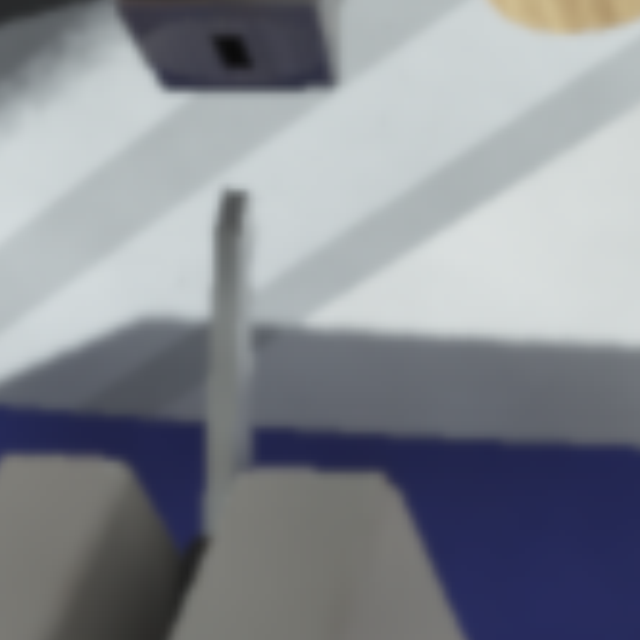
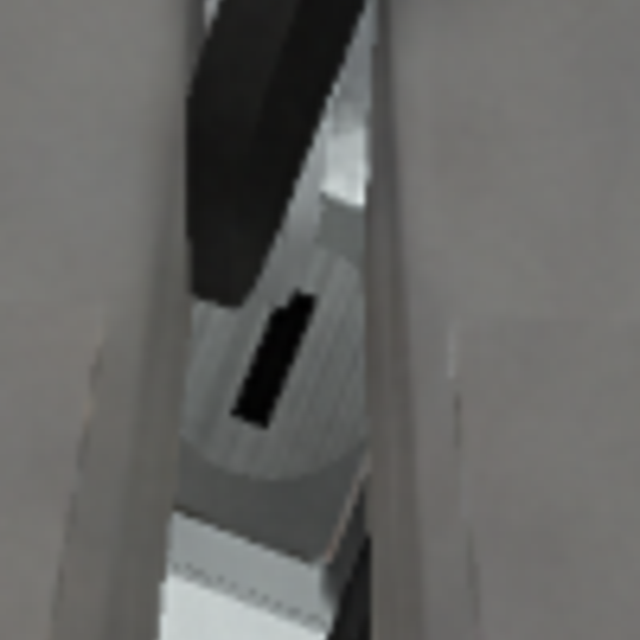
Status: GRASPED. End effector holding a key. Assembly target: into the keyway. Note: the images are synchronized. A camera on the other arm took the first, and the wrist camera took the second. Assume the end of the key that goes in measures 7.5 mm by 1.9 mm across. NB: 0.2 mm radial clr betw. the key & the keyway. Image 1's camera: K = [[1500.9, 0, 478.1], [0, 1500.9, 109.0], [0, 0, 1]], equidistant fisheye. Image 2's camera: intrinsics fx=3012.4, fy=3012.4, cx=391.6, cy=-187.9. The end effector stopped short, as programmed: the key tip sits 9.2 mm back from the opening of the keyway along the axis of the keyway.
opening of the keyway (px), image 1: (232, 51)
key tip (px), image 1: (238, 191)
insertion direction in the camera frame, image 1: [-0.02, -0.96, 0.28]
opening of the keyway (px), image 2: (274, 356)
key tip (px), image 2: (290, 254)
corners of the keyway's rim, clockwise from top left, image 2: (282, 284), (319, 298), (267, 430), (229, 415)
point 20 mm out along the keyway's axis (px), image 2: (255, 273)
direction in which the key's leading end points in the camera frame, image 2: [-0.04, 0.43, 0.90]
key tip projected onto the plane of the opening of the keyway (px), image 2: (297, 293)
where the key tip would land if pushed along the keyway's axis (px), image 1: (241, 68)
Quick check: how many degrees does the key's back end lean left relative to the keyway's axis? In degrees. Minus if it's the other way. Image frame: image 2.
-3
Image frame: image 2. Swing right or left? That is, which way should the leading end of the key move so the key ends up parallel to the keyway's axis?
right
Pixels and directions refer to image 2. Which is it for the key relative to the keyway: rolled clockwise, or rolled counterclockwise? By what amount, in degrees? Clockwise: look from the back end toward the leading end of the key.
counterclockwise, 2°
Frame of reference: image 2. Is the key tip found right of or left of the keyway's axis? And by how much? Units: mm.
right, 1 mm
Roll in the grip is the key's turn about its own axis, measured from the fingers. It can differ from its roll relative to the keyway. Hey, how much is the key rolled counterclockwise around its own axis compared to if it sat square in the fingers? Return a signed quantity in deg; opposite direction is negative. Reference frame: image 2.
-18
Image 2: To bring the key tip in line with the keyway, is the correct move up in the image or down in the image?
down
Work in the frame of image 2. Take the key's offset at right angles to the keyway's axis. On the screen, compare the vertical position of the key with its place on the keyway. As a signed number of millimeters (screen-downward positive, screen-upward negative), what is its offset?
-4 mm
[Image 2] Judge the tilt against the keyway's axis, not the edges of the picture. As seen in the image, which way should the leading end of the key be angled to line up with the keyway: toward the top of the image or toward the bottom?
top
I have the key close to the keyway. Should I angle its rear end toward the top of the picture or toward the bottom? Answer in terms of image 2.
Bottom
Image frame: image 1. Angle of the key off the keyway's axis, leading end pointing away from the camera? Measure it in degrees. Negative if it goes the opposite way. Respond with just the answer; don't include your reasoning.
-5
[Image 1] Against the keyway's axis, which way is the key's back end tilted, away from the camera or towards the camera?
away
